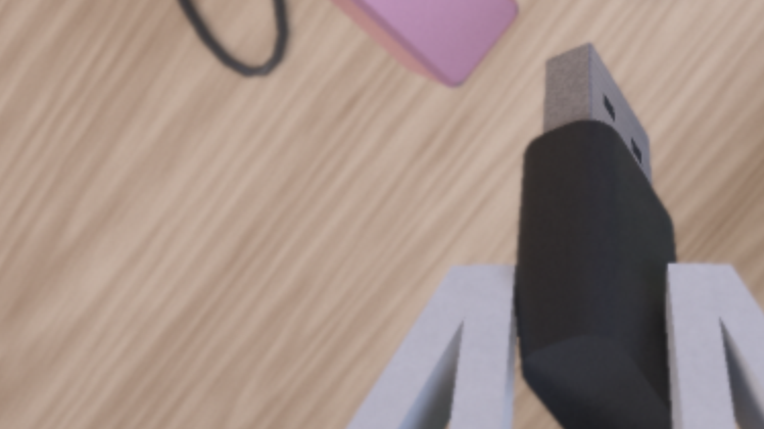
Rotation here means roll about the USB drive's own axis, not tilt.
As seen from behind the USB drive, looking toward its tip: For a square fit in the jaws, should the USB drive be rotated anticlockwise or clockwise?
clockwise
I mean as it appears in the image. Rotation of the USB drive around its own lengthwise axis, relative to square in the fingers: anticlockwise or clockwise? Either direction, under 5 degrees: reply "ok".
anticlockwise
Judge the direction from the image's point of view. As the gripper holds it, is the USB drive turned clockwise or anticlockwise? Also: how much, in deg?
anticlockwise, 27 degrees
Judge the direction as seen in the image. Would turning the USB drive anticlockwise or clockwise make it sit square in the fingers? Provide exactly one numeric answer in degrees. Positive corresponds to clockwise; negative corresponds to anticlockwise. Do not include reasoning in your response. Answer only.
27
